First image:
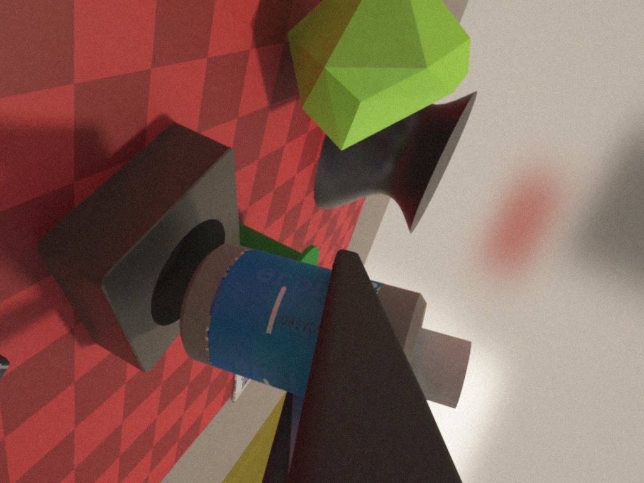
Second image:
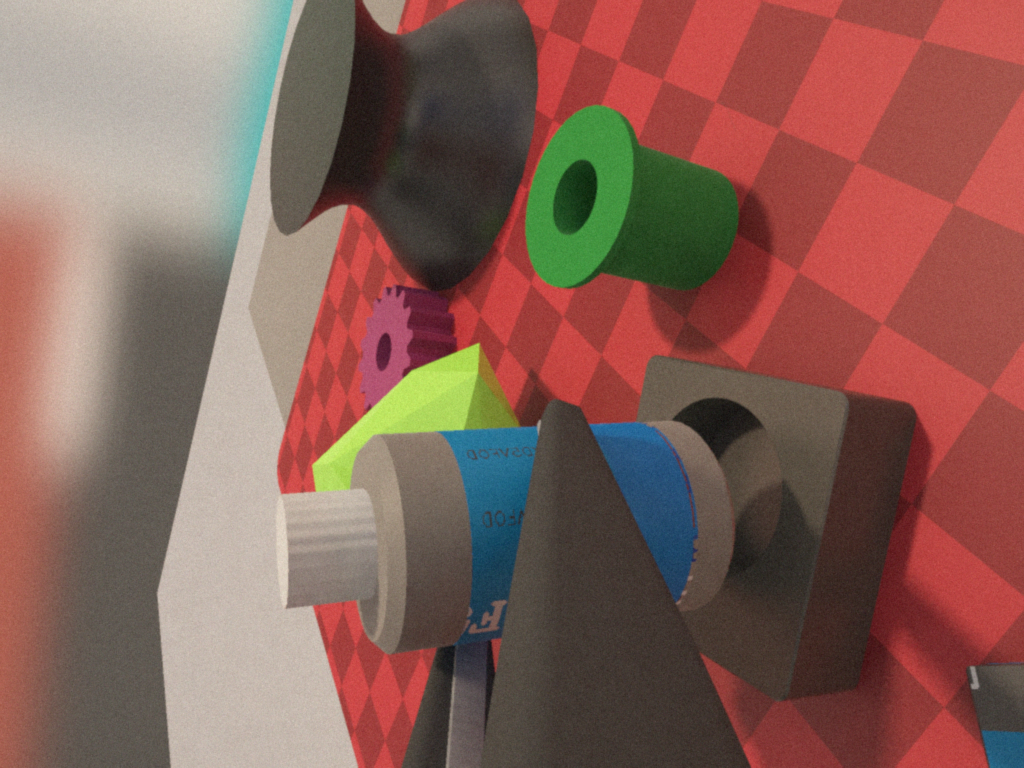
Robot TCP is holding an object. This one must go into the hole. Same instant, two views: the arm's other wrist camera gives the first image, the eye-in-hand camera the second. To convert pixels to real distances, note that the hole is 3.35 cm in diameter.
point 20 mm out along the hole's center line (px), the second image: [625, 482]

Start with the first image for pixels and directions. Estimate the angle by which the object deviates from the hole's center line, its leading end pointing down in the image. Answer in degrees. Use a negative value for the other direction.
11

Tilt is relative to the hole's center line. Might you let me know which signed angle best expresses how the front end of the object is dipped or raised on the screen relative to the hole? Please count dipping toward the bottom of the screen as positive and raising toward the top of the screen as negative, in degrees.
+11°
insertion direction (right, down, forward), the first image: [-0.88, -0.43, 0.21]
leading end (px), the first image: [209, 299]
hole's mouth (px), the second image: [709, 487]
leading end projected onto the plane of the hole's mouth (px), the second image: [728, 514]
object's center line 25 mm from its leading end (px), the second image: [552, 525]
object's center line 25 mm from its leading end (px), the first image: [296, 325]
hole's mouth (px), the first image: [190, 272]

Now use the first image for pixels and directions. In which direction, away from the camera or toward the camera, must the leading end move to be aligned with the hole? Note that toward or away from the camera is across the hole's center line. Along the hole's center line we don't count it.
away

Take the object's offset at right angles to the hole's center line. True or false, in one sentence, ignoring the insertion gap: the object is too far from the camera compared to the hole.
False, it is not too far from the camera.

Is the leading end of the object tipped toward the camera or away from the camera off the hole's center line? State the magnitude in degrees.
5 degrees away

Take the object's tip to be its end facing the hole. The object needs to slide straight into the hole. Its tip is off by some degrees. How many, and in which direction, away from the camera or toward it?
5 degrees, away from the camera.
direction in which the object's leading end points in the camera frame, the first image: [-0.94, -0.23, 0.25]
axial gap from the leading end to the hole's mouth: 11 mm
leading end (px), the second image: [684, 512]
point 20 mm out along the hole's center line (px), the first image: [250, 304]
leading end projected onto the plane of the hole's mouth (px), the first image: [176, 281]
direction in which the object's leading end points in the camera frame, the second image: [0.93, -0.02, 0.37]
